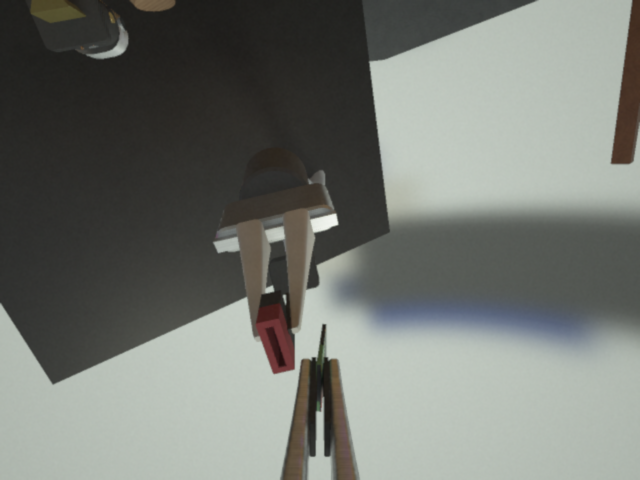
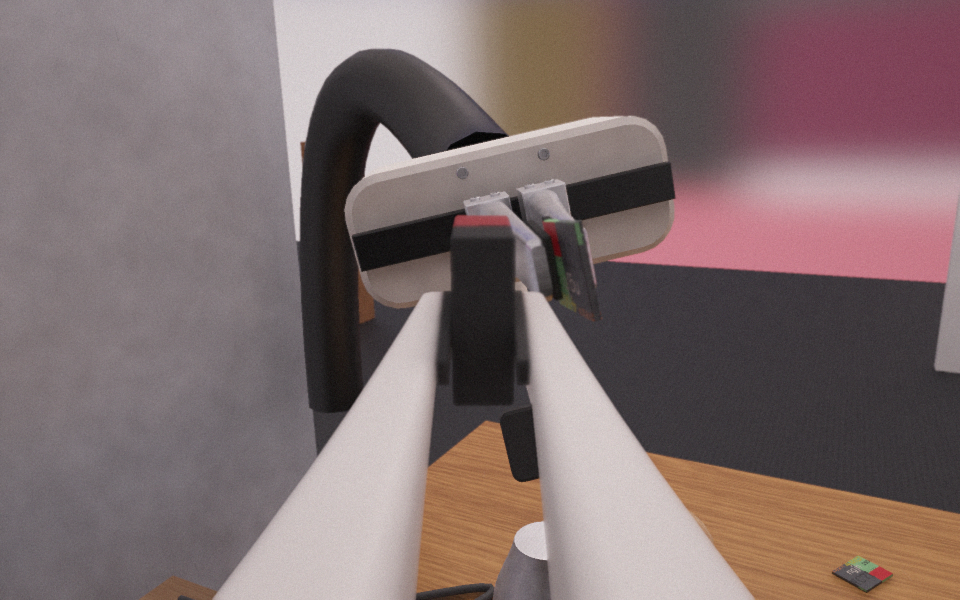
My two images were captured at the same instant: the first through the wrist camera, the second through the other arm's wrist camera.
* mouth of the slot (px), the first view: (275, 347)
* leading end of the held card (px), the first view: (324, 344)
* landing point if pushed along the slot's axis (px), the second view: (589, 273)
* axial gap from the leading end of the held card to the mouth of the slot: 1.6 mm

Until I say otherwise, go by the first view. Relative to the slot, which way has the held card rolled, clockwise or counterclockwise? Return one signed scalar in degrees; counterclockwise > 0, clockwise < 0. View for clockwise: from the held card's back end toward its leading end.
-12
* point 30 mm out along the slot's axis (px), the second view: (481, 260)

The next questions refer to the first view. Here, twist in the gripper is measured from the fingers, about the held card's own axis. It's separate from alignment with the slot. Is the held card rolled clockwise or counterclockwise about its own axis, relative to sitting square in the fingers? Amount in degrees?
0°
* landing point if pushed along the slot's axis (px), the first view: (324, 342)
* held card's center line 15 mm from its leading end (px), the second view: (570, 266)
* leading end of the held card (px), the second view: (587, 271)
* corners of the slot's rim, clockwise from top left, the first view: (265, 328), (273, 326), (286, 365), (278, 367)

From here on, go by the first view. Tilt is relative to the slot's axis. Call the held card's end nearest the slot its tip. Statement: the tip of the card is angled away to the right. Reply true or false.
true

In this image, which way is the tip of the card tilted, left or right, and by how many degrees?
Right, 9 degrees
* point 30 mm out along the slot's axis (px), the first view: (271, 395)
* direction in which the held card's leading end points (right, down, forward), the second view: [0.14, 0.13, -0.98]

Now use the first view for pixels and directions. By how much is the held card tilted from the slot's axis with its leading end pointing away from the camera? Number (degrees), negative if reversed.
6

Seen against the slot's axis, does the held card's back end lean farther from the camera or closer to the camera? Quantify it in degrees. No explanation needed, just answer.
6° closer
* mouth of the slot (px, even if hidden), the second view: (481, 288)

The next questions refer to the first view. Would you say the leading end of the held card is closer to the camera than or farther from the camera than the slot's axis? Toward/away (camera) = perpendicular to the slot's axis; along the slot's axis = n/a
closer

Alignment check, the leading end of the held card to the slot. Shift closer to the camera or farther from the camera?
farther
